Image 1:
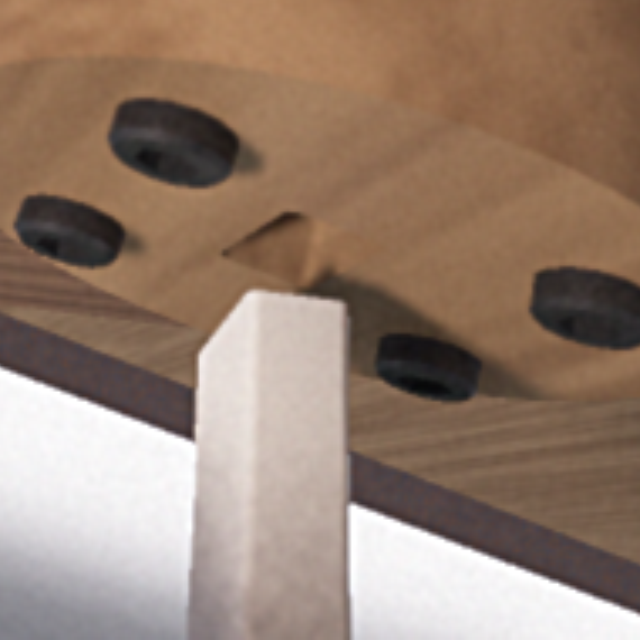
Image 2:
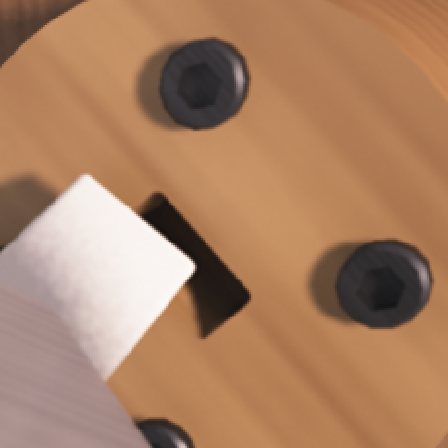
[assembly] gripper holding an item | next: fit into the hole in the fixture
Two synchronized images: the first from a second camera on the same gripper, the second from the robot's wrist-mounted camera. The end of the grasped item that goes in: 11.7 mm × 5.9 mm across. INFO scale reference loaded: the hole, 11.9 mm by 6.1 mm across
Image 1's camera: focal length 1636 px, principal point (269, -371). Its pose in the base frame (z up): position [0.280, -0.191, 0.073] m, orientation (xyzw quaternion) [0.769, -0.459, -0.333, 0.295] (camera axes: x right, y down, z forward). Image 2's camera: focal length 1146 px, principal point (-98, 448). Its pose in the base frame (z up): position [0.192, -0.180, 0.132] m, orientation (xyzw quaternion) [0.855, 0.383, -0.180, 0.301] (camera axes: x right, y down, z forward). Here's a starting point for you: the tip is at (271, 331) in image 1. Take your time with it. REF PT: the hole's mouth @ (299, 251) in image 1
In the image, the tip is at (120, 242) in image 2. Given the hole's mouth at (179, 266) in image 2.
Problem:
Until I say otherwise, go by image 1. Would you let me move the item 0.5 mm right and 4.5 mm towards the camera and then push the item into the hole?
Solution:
No. Tilt the item's tail end 13° left and 4° away from the camera, pivoting on its tip. Roll it 5° clockwise, as seen from its tail end. Then make that move, and push it straight in.

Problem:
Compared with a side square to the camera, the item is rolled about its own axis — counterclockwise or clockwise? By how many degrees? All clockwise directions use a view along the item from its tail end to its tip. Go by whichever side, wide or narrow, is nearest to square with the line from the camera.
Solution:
clockwise, 16°
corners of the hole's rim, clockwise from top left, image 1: (216, 254), (289, 208), (389, 247), (308, 289)
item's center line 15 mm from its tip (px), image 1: (265, 625)
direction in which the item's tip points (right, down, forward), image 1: [0.02, -0.74, 0.67]
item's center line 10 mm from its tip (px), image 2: (65, 303)
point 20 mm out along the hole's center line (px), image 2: (77, 340)
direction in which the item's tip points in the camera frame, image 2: [0.53, -0.57, 0.63]
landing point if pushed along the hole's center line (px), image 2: (136, 232)
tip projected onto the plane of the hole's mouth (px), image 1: (284, 272)
